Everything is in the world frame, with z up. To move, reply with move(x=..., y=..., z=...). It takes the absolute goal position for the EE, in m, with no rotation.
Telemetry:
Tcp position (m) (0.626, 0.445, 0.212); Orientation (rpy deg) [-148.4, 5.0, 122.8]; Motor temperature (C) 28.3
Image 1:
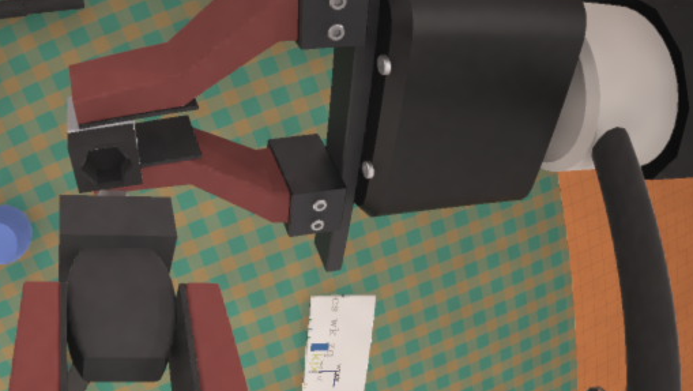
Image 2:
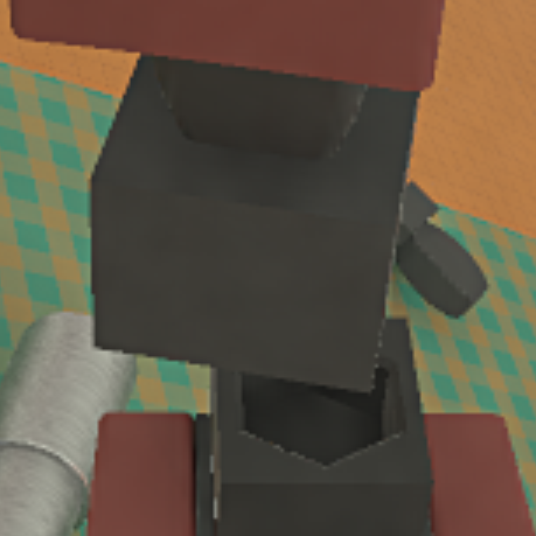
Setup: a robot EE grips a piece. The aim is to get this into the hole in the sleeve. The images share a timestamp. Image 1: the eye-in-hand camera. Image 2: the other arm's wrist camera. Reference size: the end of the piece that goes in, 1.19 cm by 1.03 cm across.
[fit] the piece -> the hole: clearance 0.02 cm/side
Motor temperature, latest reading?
28.3 C

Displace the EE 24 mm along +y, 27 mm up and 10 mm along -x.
move(x=0.616, y=0.469, z=0.239)
